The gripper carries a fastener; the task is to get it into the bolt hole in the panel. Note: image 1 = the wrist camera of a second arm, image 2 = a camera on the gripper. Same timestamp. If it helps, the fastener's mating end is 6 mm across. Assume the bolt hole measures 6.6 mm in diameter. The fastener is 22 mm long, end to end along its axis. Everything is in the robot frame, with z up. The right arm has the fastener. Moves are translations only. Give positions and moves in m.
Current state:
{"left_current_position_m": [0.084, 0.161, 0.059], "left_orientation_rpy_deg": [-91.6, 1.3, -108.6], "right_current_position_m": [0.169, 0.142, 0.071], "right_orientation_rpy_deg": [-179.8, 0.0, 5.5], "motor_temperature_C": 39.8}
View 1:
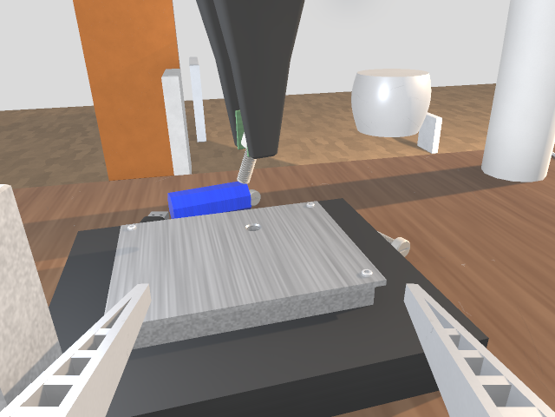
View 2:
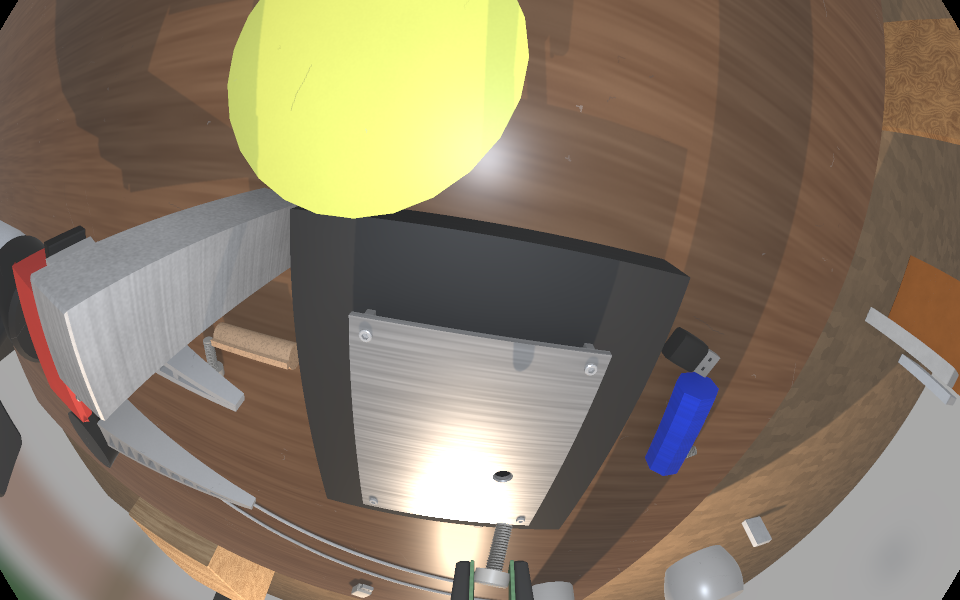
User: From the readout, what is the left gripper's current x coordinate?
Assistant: 0.084
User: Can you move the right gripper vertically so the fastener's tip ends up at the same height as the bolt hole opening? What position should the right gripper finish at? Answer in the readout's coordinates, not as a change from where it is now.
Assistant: [0.169, 0.142, 0.047]
